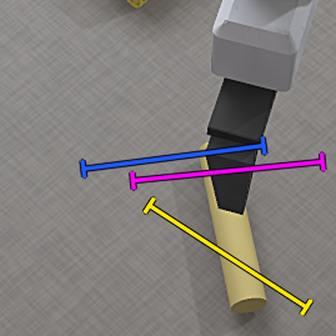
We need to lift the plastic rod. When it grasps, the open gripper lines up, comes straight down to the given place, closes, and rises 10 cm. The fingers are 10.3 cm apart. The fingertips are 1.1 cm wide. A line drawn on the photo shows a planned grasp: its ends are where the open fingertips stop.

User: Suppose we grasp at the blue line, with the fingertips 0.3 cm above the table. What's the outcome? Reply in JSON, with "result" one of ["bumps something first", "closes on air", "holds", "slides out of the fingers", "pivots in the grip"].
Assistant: {"result": "slides out of the fingers"}
